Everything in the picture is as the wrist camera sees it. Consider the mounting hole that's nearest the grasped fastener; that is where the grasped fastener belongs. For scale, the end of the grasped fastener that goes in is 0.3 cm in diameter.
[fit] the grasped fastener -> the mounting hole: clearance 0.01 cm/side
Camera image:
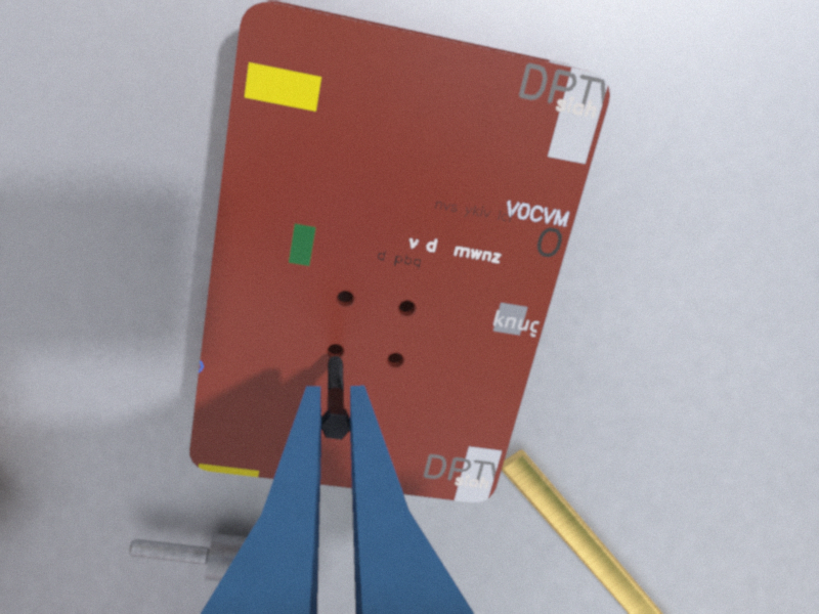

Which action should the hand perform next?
It's lined up and straight, so slide it straight in.
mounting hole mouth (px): [335, 351]
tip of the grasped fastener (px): [335, 362]
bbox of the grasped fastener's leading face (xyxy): [327, 355, 343, 369]
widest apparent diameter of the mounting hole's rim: 17 px
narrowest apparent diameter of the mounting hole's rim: 15 px
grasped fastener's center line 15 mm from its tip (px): [335, 401]
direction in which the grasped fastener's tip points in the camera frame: [-0.09, -0.38, 0.92]
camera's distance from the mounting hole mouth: 15.3 cm
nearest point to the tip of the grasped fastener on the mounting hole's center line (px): [335, 362]
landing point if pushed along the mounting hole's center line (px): [335, 352]
